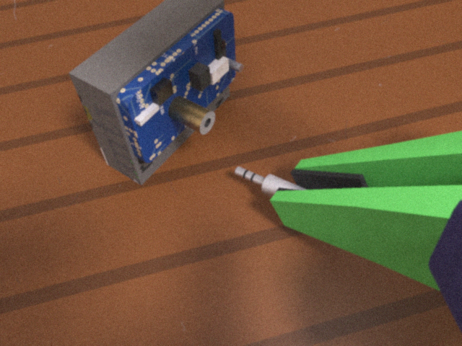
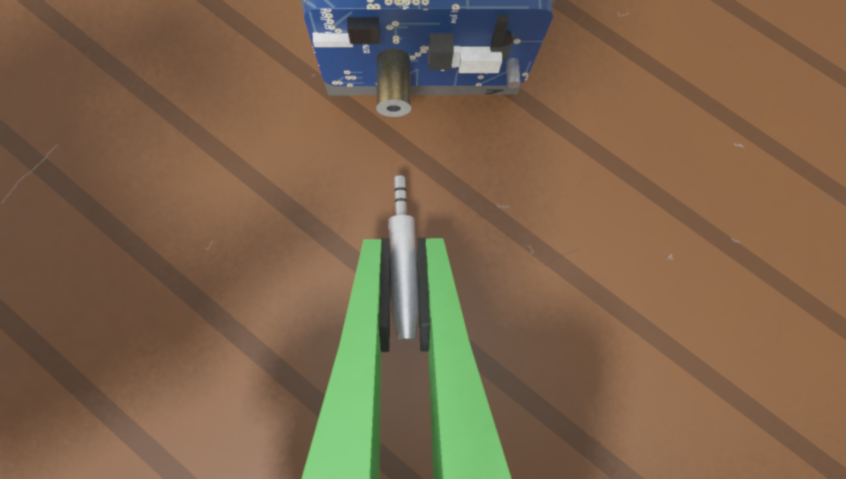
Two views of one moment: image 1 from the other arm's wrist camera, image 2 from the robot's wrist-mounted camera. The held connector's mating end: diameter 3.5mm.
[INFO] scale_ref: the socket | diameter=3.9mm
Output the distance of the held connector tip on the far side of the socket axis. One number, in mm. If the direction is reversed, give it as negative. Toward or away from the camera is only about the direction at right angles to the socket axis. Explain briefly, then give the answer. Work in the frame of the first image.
The first image: tip at (236, 170), socket at (207, 122)
The second image: tip at (399, 176), socket at (393, 108)
Let g be the gap along the axis, d the offset away from the first image's camera, and s the offset downward in the first image
s ≈ 10.9 mm
In the first image it looks 18.5 mm out along the axis: 0.89 g + 0.46 d - 0.02 s = 18.5
In the second image it looks 1.6 mm across the axis (right is positive): 0.56 d - 0.83 s = 1.6
Solving: g = 11.2 mm, d = 19.0 mm
Final answer: 19.0
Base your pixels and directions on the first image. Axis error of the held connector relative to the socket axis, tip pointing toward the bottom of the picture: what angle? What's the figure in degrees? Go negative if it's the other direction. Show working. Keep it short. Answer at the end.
Tip at (236, 170)
10 mm back along its center line: (257, 179)
If it were straight, that would be at (257, 181)
The difference has a component of 1.9 px toward the top of the picture
At about 2.58 px/mm, that's 1.9 / 2.58 = 0.7 mm
Its back end leans asin(0.7 / 10) = 4° that way, so its tip points toward the bottom of the picture
Final answer: 4
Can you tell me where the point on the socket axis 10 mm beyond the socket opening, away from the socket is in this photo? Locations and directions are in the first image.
(229, 134)
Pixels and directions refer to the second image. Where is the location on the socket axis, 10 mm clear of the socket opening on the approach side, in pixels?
(394, 143)
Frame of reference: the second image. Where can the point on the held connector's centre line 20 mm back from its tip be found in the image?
(402, 239)
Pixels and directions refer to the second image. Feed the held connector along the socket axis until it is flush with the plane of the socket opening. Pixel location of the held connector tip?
(399, 142)
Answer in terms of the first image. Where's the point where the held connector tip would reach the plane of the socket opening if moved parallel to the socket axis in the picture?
(213, 157)
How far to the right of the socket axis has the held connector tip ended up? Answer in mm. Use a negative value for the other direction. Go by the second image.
1.5
